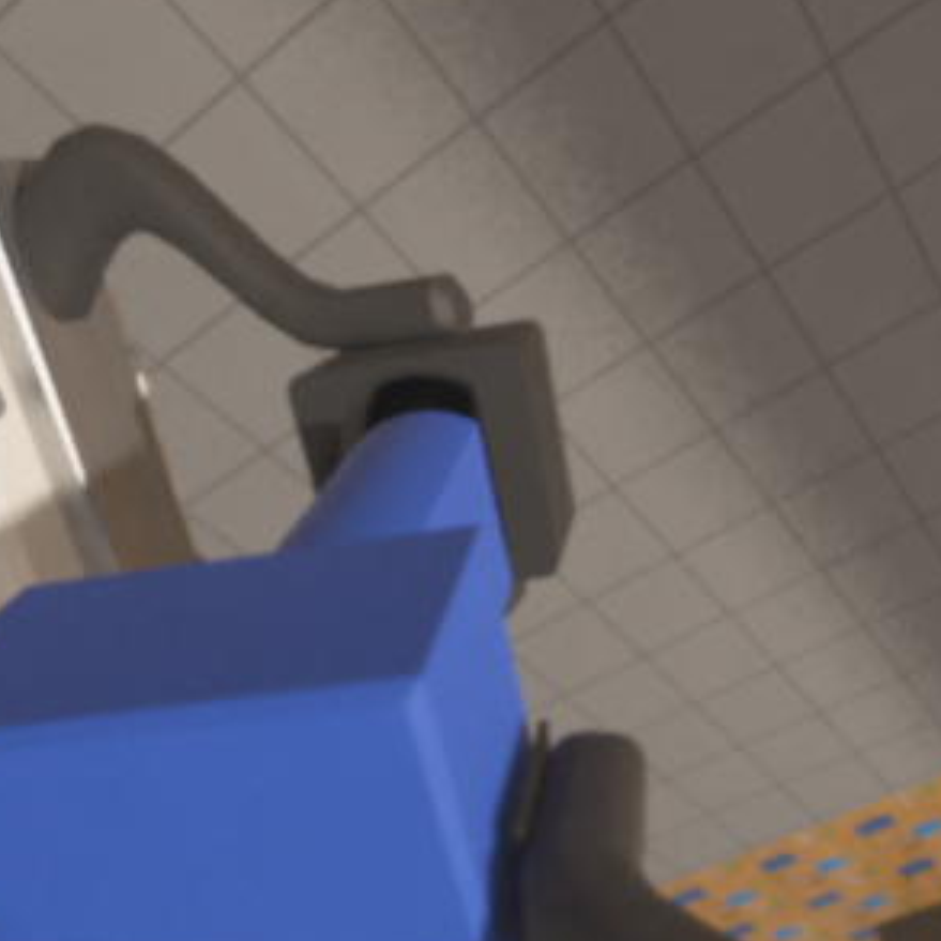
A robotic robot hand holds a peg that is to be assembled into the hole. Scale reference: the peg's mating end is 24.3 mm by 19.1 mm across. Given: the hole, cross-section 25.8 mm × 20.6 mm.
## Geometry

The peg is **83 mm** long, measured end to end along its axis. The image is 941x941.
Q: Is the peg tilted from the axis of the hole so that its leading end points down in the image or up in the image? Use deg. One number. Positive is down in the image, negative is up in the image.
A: -5

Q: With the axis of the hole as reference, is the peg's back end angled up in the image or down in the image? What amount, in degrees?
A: 5° down

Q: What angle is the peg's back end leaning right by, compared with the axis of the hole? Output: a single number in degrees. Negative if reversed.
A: 1

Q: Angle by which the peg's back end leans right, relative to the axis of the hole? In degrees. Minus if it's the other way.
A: 1
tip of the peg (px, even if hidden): [440, 510]
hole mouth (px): [427, 480]
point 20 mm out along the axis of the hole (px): [393, 520]
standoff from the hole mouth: 11.8 mm
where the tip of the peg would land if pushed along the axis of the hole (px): [457, 487]
